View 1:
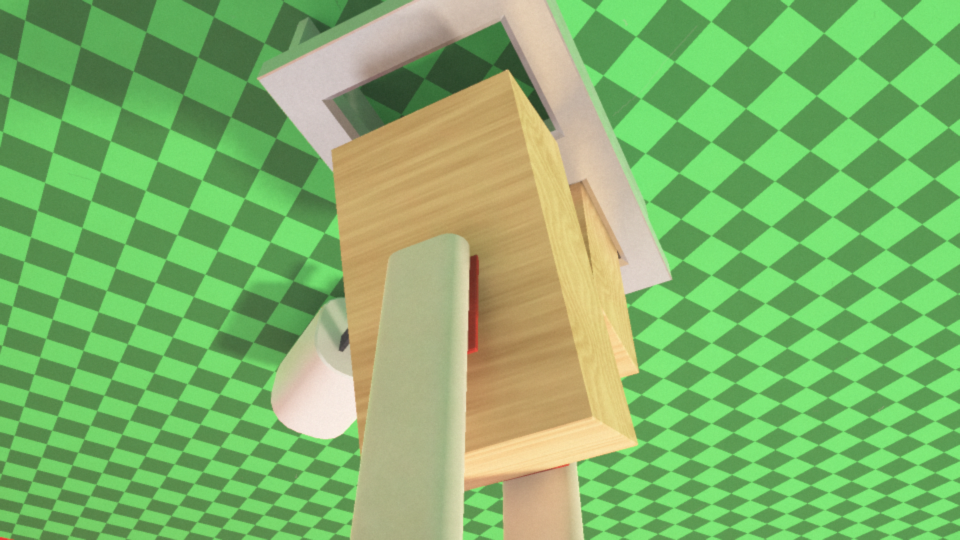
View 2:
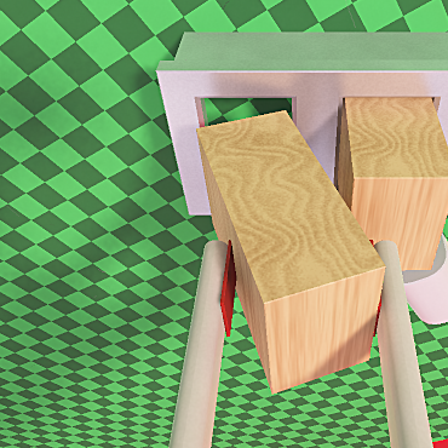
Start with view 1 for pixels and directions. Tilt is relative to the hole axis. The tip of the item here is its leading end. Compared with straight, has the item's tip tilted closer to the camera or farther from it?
Closer to the camera.
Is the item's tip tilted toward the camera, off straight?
Yes.
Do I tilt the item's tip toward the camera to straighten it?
No.
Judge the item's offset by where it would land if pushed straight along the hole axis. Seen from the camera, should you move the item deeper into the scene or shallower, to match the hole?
Deeper
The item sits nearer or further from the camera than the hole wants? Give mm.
Nearer, 1.0 mm.
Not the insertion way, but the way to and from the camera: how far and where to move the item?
1.0 mm farther from the camera
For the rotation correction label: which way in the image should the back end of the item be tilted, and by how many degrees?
Left, 12°
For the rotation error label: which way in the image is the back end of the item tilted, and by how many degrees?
Right, 12°
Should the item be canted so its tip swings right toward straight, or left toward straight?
Right
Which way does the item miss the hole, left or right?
right
